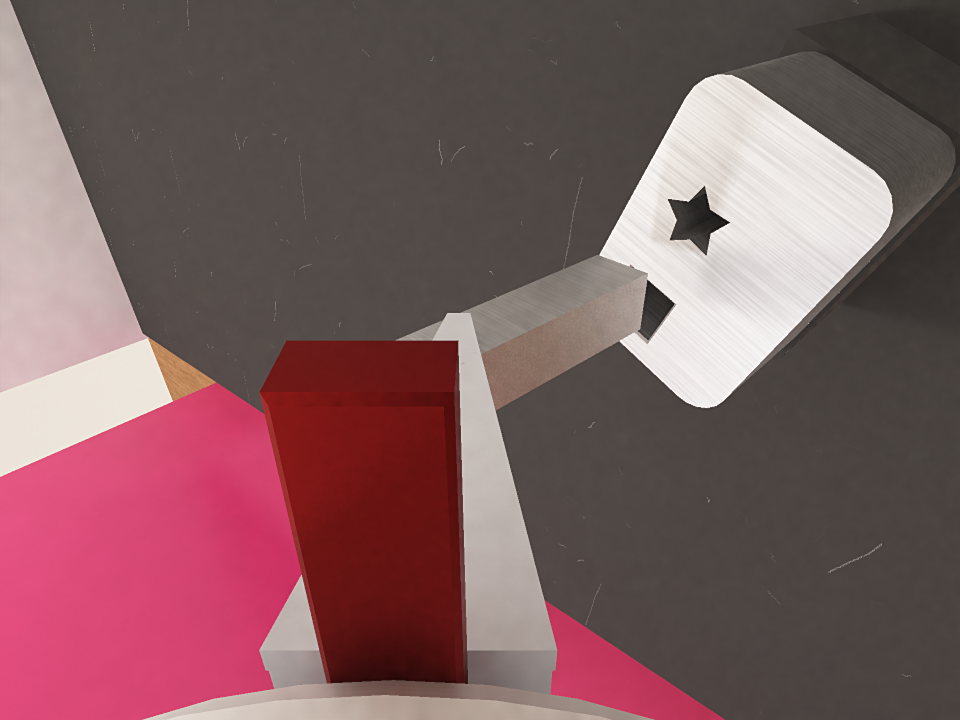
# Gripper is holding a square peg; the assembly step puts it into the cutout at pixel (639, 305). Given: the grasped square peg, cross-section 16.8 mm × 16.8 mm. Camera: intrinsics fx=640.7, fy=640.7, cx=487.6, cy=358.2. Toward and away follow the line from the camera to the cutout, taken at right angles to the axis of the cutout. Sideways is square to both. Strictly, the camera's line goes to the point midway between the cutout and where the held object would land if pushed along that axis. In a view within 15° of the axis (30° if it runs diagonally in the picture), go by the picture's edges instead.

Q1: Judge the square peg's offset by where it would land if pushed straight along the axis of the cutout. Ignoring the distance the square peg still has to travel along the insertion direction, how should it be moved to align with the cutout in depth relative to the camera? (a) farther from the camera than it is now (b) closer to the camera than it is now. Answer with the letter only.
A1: a
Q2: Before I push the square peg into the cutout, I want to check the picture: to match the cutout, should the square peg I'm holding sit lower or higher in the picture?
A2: lower
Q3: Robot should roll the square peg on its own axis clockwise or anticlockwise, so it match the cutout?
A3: clockwise
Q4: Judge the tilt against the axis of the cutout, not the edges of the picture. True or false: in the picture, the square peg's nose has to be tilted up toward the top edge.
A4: True
